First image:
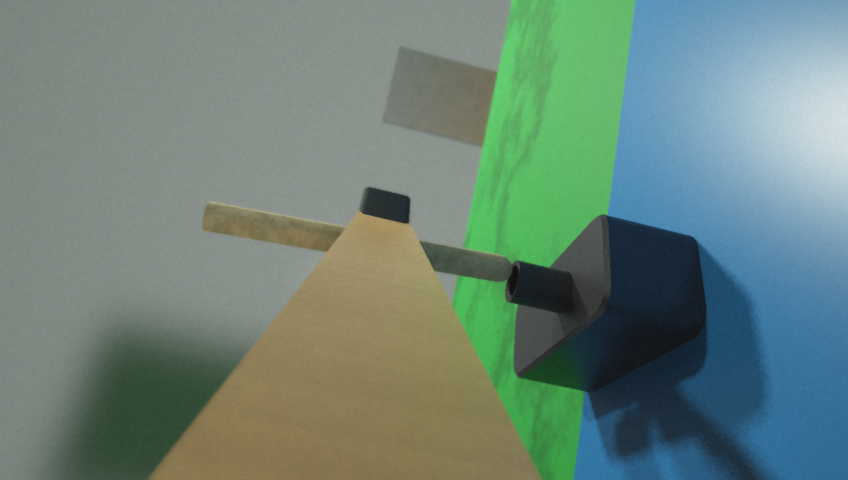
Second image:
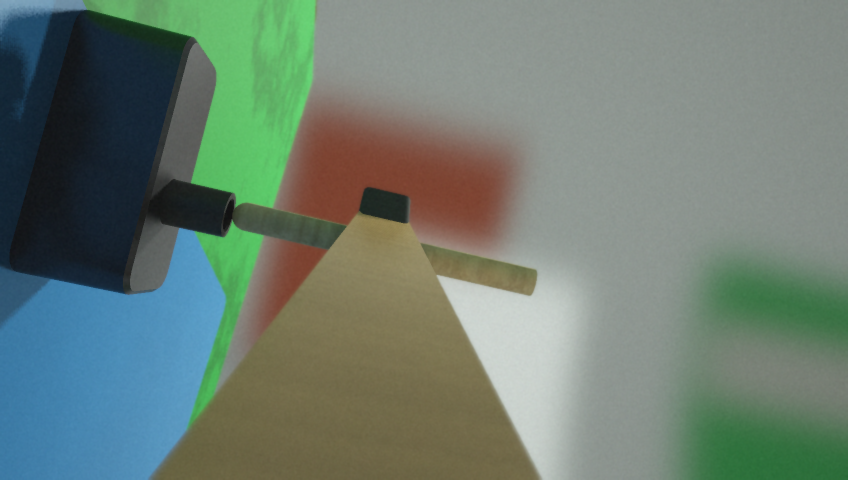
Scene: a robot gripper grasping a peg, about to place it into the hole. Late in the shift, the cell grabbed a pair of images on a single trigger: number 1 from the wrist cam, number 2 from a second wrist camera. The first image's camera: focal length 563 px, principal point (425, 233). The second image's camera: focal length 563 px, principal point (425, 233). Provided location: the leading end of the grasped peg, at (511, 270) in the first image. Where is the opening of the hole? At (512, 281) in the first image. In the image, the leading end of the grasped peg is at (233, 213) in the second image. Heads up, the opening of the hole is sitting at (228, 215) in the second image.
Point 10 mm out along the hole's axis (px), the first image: (471, 271)
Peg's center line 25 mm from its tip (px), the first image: (409, 252)
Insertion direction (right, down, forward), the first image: [0.97, 0.22, 0.12]
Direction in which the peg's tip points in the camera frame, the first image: [0.97, 0.18, 0.15]
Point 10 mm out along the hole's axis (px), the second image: (273, 225)
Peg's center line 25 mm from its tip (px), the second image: (340, 238)
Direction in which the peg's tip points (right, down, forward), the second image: [-0.97, -0.23, -0.06]
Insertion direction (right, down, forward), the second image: [-0.97, -0.22, -0.12]
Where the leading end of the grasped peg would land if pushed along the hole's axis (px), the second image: (232, 213)
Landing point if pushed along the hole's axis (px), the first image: (512, 271)
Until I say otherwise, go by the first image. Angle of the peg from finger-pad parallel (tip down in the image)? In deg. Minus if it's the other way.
-1
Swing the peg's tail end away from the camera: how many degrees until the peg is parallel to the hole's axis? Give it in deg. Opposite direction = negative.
+2
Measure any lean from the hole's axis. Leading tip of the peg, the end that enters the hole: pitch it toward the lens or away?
Toward the lens
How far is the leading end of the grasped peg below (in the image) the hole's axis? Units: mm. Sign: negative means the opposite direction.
-2
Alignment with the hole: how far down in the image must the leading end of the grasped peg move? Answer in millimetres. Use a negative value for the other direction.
+2
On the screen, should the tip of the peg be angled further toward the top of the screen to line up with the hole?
No
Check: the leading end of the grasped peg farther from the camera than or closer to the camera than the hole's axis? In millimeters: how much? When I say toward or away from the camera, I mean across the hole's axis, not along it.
2 mm farther
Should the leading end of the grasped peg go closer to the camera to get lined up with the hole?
Yes
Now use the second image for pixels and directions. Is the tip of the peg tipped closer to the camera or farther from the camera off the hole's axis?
Farther
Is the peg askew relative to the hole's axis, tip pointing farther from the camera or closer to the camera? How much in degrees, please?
3° farther
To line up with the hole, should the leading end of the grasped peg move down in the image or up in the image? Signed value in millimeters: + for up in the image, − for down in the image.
-1
